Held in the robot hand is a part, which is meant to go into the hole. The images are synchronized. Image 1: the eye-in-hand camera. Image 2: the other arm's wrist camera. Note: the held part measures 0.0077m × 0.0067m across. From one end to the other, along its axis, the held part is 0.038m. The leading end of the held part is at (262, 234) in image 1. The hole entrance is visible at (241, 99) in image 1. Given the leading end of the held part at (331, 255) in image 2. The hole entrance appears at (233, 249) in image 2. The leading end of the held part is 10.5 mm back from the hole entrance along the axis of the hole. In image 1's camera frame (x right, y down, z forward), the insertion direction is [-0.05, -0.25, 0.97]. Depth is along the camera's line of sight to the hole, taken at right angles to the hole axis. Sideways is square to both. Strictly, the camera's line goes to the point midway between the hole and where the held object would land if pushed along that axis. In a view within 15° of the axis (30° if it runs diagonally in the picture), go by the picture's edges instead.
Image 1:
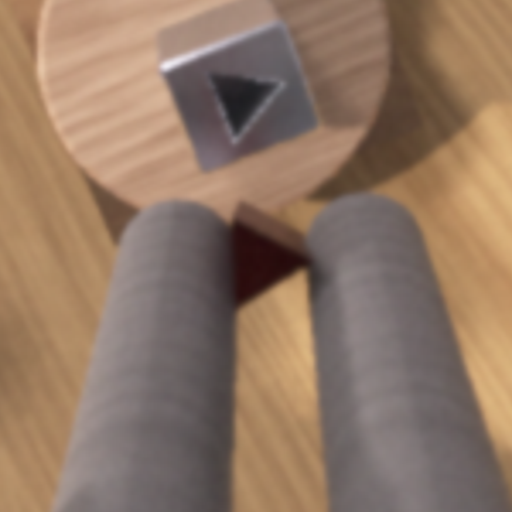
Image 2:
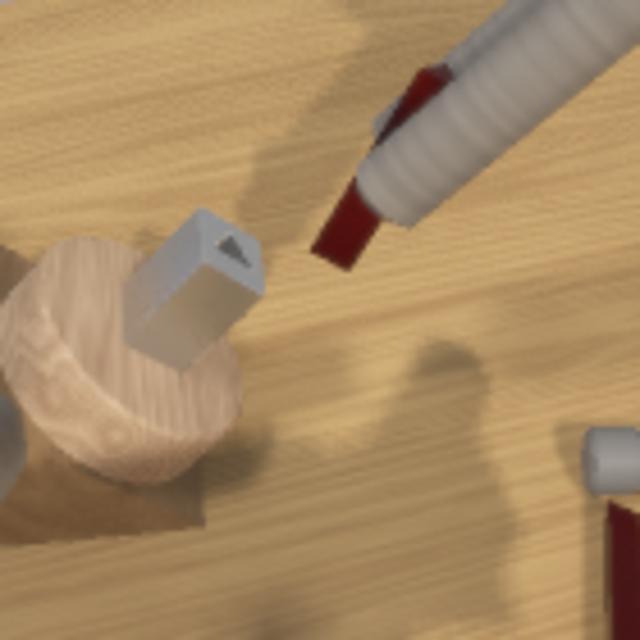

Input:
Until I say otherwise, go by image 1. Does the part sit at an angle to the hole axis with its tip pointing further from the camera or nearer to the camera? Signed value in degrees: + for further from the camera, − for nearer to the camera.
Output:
16
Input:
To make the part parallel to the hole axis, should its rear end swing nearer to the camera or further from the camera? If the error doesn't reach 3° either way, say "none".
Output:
further
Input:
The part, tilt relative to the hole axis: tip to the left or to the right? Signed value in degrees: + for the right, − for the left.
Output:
1
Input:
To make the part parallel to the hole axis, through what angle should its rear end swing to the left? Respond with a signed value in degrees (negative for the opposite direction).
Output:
-1
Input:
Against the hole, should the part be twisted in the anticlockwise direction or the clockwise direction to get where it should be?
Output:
anticlockwise
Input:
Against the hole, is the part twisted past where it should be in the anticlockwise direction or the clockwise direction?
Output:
clockwise
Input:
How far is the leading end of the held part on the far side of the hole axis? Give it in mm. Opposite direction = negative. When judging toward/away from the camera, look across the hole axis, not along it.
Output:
12.3
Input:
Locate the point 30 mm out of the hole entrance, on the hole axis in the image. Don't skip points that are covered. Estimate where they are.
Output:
(267, 171)
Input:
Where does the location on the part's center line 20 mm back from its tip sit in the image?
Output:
(261, 247)
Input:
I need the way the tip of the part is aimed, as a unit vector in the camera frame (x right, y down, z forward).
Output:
[0.05, 0.00, 1.00]
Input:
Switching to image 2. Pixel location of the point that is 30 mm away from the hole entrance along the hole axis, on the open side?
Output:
(355, 130)
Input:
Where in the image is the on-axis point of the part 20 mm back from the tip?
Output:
(387, 164)
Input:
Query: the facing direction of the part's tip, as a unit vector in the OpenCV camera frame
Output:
[-0.44, 0.69, 0.58]
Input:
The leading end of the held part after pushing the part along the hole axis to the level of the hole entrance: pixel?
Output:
(289, 293)
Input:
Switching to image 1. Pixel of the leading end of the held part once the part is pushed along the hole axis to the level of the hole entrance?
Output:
(254, 206)
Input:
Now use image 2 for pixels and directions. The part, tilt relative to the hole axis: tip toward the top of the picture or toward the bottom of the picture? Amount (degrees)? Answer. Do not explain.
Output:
13° down
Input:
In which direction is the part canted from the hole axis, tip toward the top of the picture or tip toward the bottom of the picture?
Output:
down
